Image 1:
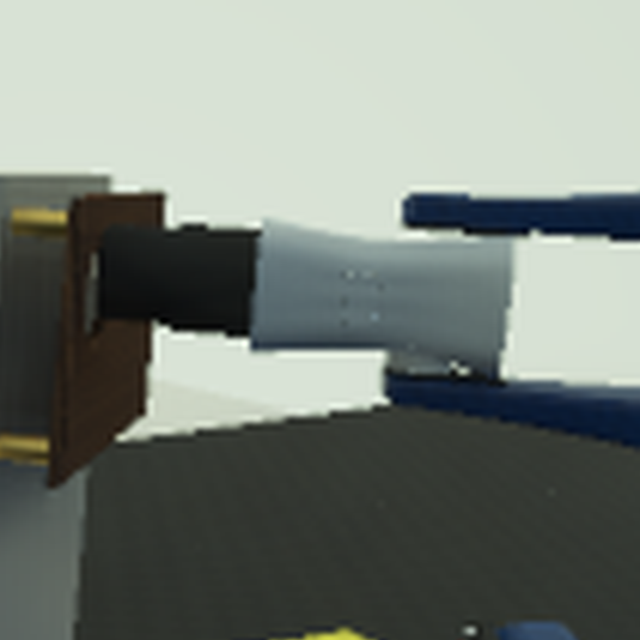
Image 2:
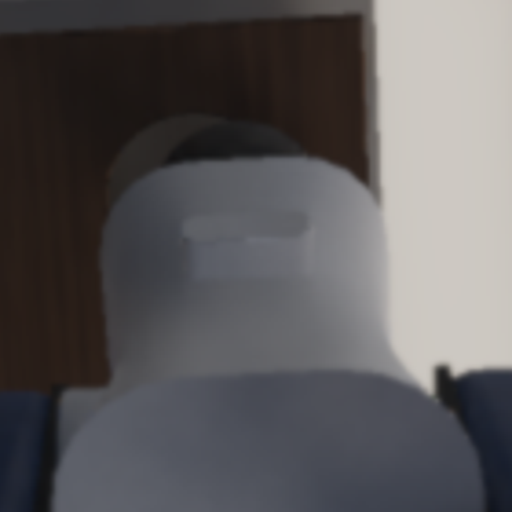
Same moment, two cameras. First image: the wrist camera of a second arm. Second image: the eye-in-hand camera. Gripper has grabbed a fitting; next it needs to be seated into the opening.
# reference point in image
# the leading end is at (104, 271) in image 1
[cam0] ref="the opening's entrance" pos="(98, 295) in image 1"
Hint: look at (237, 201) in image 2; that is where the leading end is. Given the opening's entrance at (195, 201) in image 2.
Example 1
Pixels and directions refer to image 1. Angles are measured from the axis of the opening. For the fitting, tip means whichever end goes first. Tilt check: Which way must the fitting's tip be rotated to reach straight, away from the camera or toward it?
The tip must be rotated 3° away from the camera.

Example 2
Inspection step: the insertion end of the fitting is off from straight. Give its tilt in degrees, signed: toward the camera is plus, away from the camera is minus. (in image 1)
3°

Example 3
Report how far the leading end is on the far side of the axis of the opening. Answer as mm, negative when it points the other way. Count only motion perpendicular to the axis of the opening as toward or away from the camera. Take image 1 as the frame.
-0.4

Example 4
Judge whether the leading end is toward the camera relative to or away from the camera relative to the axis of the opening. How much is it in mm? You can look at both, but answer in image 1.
Toward, 0.4 mm

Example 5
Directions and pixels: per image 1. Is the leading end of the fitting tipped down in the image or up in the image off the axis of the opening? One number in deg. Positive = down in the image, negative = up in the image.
+1

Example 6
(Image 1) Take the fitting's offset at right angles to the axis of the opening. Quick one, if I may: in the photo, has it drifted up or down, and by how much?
Up, 4.5 mm

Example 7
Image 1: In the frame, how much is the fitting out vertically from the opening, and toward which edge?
4.5 mm, toward the top edge
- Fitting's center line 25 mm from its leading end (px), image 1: (239, 282)
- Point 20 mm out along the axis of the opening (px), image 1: (205, 306)
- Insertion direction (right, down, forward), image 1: [-0.97, -0.12, 0.23]
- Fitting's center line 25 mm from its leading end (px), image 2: (245, 287)
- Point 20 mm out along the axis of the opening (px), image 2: (191, 256)
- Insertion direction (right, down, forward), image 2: [0.03, -0.21, 0.98]
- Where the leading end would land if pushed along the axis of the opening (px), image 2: (237, 199)
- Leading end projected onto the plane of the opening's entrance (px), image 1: (100, 270)

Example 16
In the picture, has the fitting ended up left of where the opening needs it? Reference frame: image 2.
No
